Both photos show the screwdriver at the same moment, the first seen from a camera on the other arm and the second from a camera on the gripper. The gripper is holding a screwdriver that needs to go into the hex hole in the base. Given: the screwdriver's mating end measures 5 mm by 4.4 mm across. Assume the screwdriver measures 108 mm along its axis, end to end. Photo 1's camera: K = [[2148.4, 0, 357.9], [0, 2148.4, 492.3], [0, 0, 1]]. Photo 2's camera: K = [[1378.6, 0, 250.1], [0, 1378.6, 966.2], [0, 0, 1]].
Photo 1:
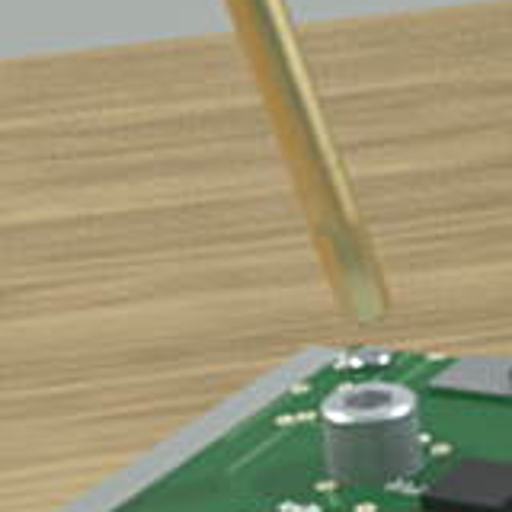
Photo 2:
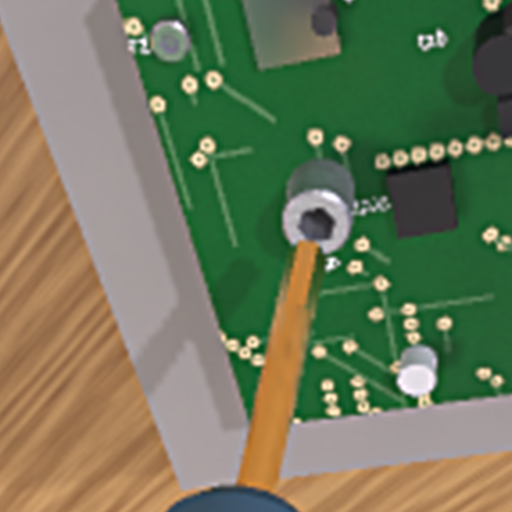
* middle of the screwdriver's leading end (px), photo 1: [369, 315]
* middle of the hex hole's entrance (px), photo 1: [368, 399]
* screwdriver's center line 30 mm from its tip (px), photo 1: [262, 20]
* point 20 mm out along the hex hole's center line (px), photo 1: [346, 197]
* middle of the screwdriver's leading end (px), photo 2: [308, 252]
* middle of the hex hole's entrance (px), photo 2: [316, 225]
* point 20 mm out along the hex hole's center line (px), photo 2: [303, 327]
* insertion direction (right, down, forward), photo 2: [0.11, -0.89, 0.45]
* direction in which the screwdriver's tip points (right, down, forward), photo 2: [0.19, -0.95, 0.24]
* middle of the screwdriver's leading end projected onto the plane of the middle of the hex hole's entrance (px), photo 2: [313, 213]
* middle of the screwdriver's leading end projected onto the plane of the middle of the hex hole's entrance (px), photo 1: [377, 392]
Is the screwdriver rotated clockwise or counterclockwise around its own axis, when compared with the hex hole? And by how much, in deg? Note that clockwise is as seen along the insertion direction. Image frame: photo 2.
clockwise, 17 degrees
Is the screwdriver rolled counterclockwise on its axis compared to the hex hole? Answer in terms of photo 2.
no
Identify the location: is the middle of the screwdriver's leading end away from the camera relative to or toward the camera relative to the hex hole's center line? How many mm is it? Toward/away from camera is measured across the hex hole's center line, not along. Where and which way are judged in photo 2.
toward, 1.7 mm
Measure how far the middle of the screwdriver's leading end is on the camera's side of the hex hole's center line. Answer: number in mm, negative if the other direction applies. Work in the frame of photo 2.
1.7
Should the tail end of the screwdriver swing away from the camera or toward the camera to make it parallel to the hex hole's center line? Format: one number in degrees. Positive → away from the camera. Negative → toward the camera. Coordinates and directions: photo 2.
-13
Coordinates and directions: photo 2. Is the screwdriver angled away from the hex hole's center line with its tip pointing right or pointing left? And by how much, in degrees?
right, 4 degrees
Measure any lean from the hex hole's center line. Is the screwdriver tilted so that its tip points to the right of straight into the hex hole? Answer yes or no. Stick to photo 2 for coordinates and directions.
yes
